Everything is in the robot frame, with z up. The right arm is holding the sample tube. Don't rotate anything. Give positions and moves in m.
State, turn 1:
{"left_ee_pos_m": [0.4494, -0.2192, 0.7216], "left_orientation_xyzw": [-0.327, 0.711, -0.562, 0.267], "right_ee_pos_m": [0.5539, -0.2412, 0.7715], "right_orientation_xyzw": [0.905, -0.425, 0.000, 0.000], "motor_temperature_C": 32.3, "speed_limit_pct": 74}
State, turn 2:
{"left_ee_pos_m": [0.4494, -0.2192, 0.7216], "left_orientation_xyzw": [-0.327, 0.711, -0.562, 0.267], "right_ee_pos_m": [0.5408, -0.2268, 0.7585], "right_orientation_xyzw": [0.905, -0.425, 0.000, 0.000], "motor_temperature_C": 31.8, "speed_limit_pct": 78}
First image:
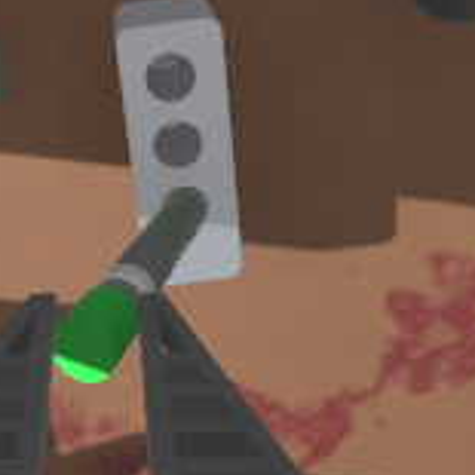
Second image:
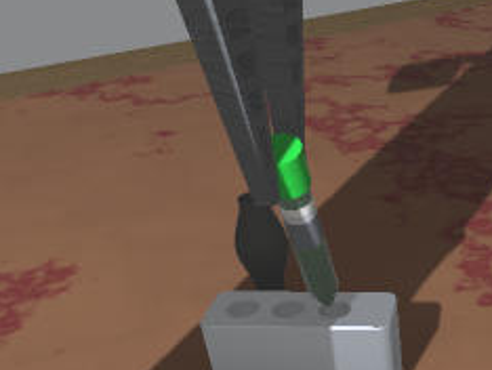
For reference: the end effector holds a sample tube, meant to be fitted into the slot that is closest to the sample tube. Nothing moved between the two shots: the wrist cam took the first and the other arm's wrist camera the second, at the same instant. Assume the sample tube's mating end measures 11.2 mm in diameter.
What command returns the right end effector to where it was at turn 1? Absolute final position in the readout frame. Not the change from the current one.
[0.5539, -0.2412, 0.7715]

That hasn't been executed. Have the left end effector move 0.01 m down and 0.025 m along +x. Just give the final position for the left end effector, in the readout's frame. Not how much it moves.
[0.4744, -0.2192, 0.7116]
